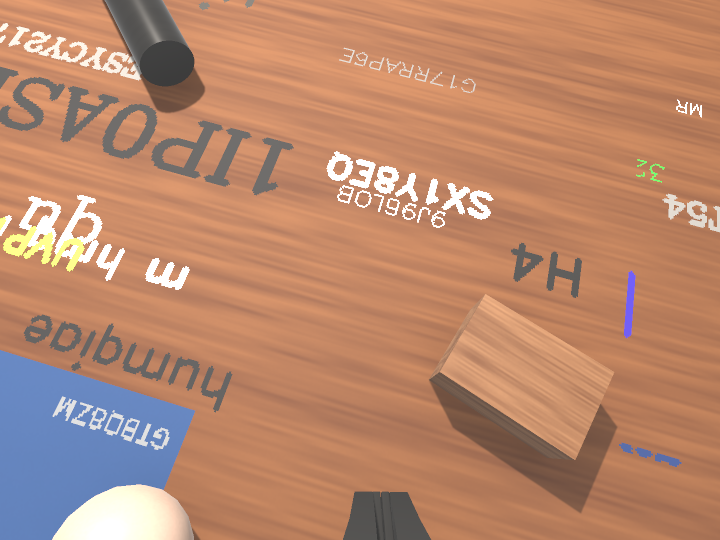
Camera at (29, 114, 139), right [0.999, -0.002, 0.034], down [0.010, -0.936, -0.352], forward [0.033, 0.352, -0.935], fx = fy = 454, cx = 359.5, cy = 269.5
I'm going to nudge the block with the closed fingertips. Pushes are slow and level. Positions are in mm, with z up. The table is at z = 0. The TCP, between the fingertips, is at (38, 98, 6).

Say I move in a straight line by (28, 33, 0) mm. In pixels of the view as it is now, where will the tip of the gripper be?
(475, 378)

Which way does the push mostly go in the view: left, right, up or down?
up

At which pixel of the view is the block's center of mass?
(516, 376)

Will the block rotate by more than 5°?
Yes

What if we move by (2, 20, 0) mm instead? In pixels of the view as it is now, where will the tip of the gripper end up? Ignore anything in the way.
(386, 425)

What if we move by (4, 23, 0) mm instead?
(393, 413)

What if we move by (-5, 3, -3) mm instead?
(359, 493)
